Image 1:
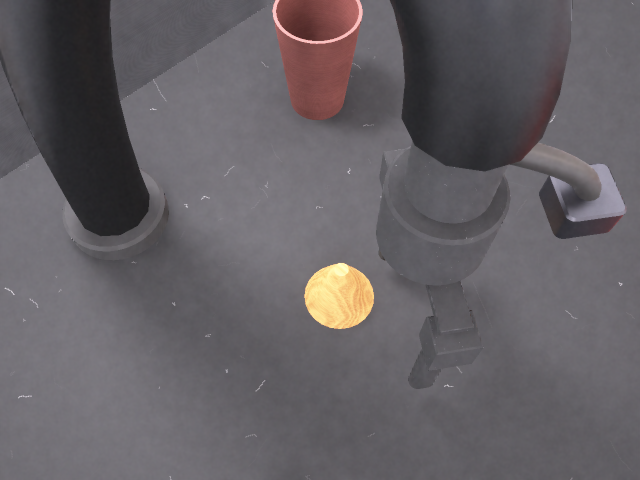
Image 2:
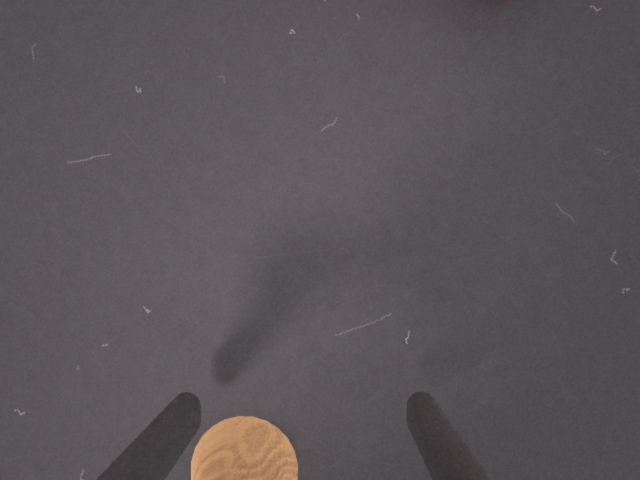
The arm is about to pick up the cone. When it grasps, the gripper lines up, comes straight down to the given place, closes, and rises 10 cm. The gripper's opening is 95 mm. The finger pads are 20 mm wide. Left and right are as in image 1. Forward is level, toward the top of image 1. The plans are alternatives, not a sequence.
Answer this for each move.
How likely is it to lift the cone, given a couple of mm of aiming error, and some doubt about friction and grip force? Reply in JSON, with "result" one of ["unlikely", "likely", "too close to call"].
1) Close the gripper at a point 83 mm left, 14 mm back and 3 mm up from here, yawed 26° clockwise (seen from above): {"result": "unlikely"}
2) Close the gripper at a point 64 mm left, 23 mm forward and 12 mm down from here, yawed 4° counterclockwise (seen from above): {"result": "too close to call"}
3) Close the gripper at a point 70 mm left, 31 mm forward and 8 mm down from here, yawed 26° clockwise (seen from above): {"result": "unlikely"}
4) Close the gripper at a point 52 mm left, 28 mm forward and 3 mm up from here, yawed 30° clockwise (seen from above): {"result": "likely"}
